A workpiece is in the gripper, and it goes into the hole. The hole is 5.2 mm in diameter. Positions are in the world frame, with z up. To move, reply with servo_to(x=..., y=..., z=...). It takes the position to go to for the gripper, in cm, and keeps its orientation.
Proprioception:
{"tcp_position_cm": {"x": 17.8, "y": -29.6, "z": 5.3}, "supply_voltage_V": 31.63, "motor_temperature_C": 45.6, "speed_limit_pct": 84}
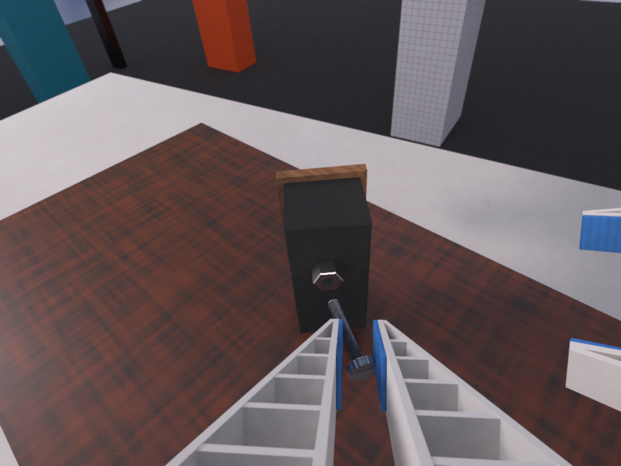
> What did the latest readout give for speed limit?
84%
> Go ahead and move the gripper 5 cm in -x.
servo_to(x=12.8, y=-29.6, z=5.3)
